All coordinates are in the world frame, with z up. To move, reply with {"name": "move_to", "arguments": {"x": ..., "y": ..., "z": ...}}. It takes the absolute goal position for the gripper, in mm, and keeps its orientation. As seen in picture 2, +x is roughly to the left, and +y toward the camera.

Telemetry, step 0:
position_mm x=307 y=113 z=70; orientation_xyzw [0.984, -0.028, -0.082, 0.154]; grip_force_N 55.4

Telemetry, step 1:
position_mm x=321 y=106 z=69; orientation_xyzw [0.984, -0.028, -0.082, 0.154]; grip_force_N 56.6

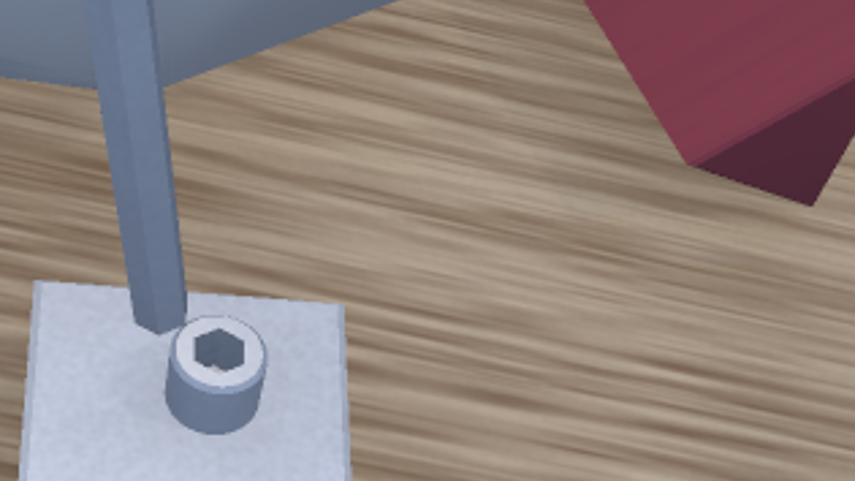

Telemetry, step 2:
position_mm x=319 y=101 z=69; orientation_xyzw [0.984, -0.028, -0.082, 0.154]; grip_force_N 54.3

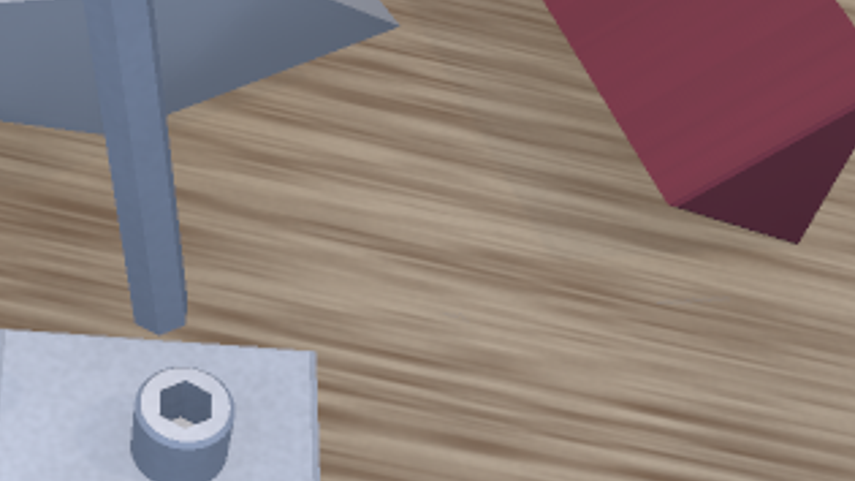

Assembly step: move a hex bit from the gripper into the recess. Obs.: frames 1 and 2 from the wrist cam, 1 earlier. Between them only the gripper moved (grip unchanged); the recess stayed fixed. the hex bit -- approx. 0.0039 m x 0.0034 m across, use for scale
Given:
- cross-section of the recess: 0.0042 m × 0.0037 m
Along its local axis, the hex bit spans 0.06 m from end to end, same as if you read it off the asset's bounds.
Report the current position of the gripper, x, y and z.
x=319 y=101 z=69
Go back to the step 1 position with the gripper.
{"name": "move_to", "arguments": {"x": 321, "y": 106, "z": 69}}
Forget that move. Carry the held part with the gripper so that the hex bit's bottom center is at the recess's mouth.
{"name": "move_to", "arguments": {"x": 317, "y": 103, "z": 61}}
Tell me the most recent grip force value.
54.3 N
